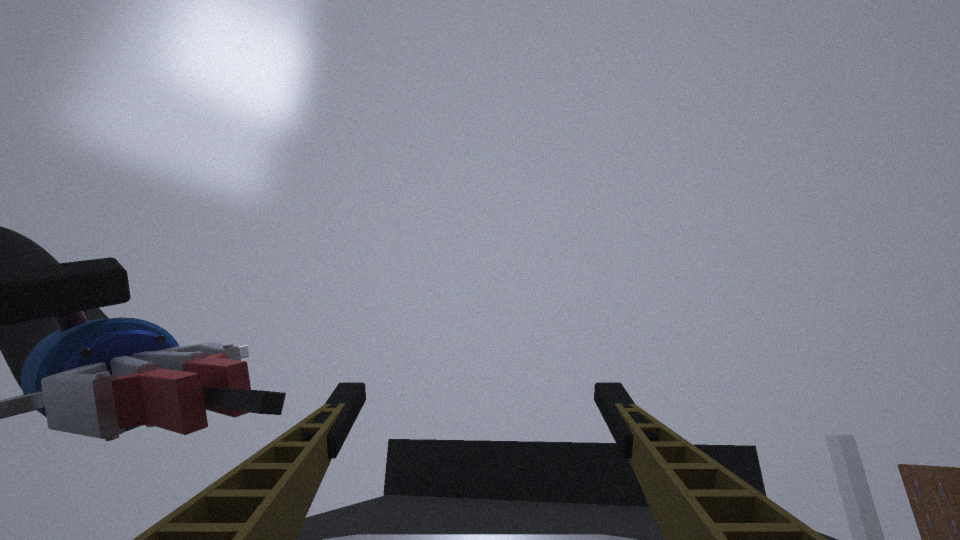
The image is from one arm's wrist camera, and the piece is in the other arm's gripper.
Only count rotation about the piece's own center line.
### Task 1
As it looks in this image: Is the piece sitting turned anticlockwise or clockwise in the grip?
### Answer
clockwise
